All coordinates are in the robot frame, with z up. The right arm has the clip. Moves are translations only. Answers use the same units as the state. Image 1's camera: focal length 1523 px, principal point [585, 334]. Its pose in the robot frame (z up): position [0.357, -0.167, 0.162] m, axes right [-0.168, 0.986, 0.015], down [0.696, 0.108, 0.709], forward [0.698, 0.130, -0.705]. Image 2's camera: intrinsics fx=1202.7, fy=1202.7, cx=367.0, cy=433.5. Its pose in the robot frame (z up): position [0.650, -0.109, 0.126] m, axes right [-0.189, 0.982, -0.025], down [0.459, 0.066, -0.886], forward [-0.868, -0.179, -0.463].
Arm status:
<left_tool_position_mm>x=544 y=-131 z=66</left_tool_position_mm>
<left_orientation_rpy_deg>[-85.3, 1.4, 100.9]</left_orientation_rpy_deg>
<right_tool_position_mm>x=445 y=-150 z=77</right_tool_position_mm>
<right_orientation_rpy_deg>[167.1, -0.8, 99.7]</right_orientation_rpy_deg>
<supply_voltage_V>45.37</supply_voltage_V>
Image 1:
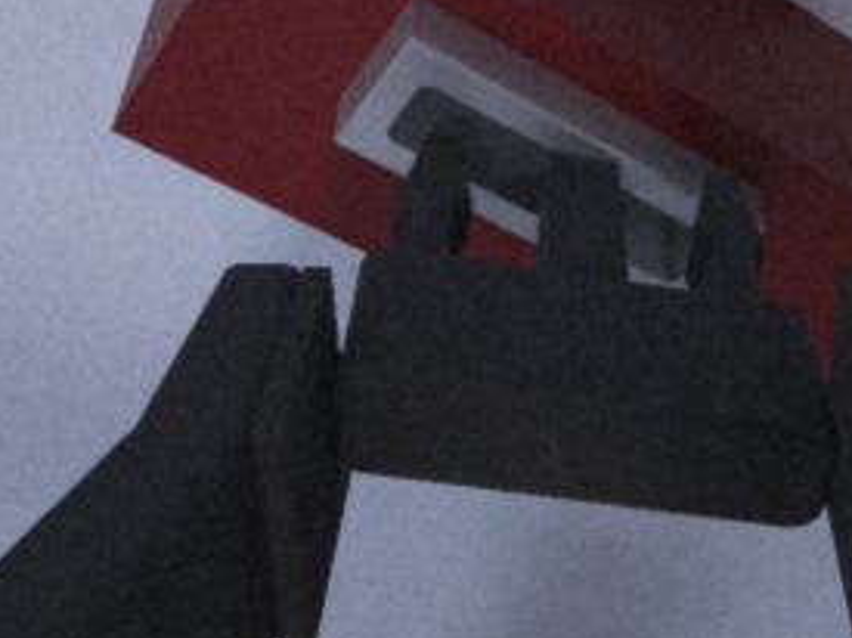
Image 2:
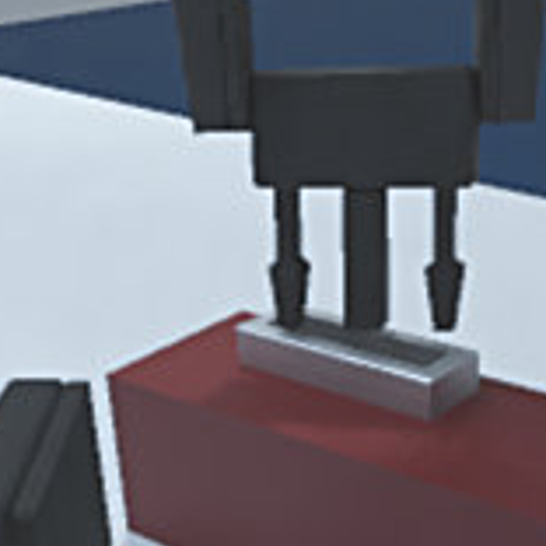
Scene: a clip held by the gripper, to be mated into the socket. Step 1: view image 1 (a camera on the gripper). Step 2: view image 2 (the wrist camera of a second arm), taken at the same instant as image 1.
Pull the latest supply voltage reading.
45.37 V
